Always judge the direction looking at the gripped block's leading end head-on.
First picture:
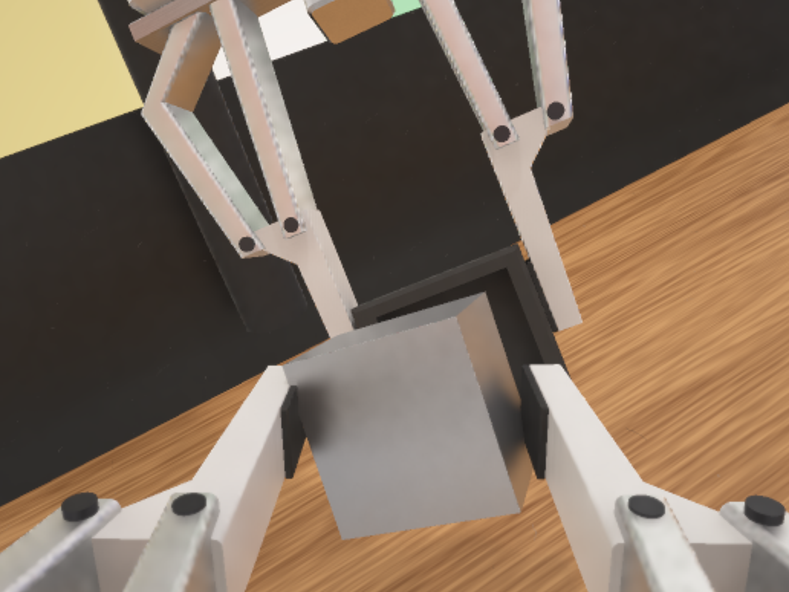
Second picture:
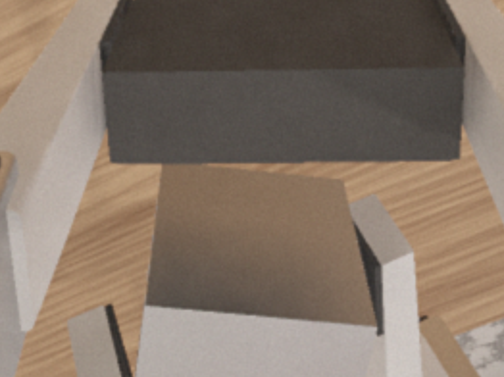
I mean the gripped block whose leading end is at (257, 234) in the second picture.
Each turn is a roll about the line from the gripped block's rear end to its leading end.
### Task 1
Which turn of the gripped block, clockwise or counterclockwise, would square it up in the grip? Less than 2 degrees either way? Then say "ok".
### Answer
counterclockwise
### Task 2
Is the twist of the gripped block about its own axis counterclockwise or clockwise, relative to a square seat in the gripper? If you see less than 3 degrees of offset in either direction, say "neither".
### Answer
clockwise
